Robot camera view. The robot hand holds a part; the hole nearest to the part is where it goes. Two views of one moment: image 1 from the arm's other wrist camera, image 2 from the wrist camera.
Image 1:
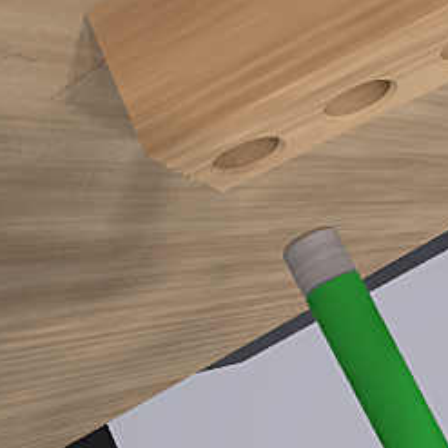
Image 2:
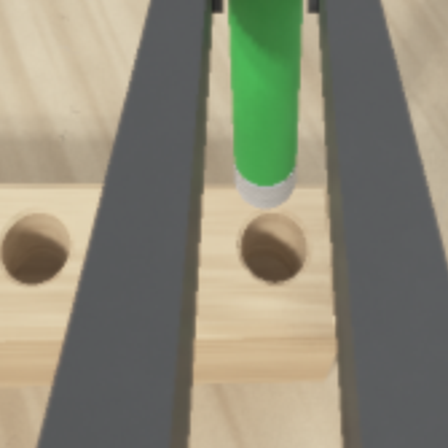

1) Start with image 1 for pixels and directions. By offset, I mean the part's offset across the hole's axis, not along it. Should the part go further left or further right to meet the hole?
left
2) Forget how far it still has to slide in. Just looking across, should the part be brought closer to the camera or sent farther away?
closer
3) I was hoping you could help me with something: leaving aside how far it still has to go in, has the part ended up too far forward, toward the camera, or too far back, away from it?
back
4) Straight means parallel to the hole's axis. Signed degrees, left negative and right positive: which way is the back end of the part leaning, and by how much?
+5°
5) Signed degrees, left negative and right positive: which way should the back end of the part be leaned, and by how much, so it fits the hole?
-5°
